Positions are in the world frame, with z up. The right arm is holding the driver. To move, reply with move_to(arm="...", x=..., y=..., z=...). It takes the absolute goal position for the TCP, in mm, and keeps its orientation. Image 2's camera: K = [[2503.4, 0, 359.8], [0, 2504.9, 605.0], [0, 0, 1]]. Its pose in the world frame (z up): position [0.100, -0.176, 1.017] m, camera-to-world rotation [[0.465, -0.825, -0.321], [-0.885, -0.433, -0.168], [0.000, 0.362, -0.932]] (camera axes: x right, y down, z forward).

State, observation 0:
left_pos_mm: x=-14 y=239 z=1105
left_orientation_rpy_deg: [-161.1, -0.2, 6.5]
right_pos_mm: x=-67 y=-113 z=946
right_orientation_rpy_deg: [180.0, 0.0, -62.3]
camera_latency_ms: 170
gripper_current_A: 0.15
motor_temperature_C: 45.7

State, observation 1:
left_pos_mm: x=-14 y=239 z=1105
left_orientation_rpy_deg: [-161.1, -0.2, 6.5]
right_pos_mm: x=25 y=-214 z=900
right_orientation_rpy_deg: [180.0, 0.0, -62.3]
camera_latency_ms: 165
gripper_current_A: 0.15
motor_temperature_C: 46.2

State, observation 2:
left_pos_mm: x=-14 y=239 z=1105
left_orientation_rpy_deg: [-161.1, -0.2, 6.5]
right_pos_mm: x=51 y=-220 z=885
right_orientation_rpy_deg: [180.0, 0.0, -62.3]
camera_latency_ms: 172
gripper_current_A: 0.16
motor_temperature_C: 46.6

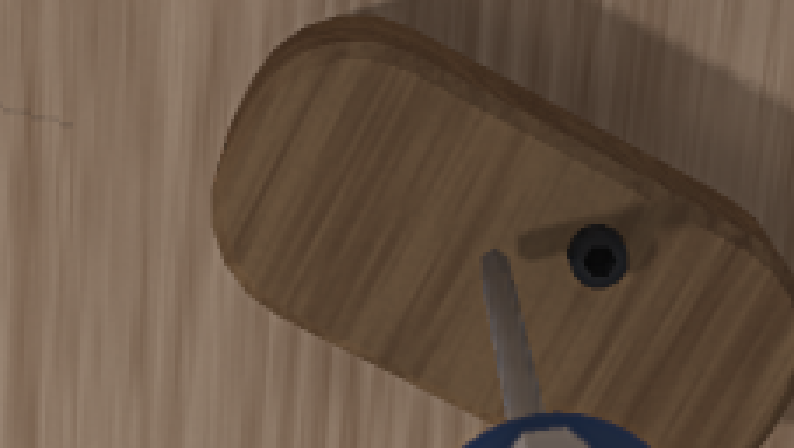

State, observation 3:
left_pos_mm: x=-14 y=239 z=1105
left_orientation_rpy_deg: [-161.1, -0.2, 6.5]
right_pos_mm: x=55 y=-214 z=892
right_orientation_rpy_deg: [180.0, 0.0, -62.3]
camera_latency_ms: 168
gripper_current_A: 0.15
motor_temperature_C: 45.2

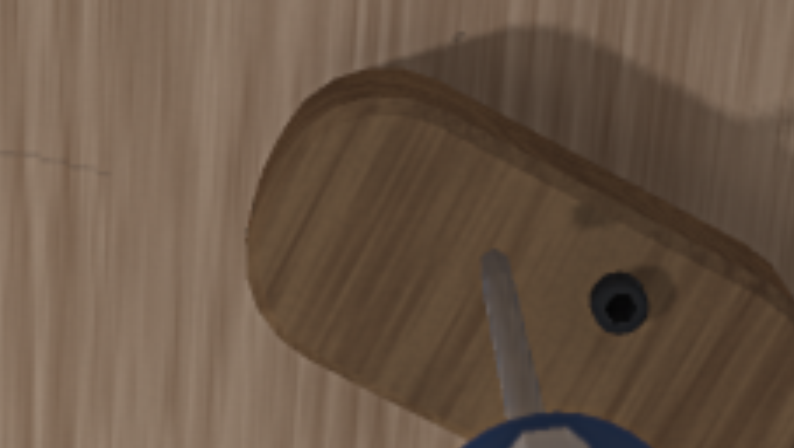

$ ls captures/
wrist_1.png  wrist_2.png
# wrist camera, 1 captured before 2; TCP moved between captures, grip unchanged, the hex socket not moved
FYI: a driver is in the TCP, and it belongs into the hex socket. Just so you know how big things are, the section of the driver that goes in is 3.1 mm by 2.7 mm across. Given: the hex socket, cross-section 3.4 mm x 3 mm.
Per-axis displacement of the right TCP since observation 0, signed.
x=122 y=-101 z=-54
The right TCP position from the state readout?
x=55 y=-214 z=892
